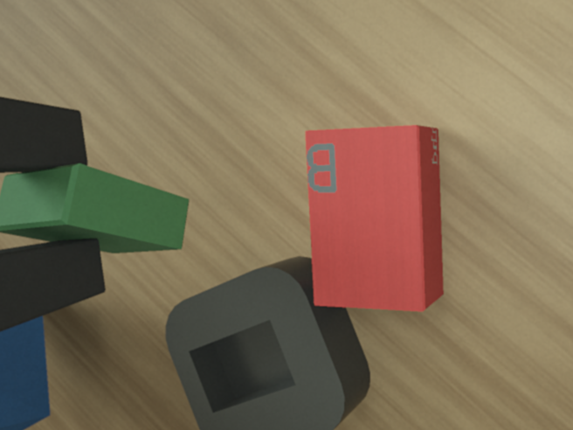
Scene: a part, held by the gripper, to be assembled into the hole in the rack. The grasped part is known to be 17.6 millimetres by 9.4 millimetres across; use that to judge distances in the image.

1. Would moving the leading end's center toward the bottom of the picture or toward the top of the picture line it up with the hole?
Down

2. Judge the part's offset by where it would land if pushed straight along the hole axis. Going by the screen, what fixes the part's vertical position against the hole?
Bring it lower

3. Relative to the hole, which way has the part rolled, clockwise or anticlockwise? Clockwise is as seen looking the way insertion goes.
Clockwise

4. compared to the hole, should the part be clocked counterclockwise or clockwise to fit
counterclockwise

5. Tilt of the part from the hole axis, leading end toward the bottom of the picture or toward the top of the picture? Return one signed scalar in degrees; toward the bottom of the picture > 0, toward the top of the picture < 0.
20

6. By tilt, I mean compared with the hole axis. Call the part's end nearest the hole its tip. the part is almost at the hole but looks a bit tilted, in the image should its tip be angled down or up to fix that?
its tip should be angled up.
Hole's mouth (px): [240, 367]
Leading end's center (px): [153, 227]
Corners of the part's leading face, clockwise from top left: [126, 209], [188, 203], [182, 246], [119, 250]
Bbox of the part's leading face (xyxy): [119, 203, 188, 250]
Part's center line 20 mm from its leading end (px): [43, 200]
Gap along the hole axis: 9.9 mm
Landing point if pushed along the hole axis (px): [191, 221]
